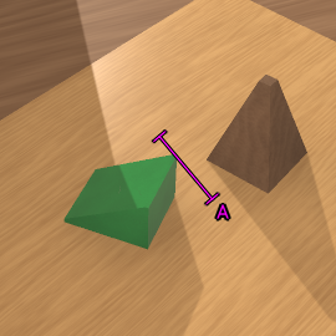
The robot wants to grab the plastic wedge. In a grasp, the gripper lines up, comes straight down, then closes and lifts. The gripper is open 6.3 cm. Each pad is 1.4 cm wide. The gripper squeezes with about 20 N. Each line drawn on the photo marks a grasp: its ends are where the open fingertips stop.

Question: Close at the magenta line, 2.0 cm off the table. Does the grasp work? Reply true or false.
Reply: false
